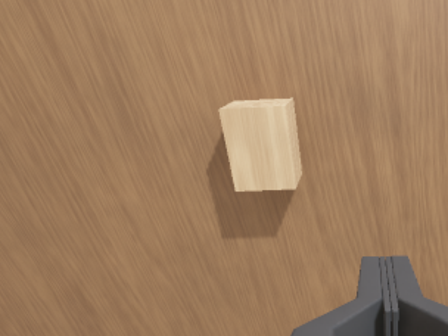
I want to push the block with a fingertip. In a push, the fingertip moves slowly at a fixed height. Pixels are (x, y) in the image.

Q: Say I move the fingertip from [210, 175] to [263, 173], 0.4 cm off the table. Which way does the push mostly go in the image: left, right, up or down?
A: right

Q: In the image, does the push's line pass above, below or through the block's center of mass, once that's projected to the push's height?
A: Below it

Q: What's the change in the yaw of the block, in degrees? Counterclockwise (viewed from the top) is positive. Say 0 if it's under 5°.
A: 42
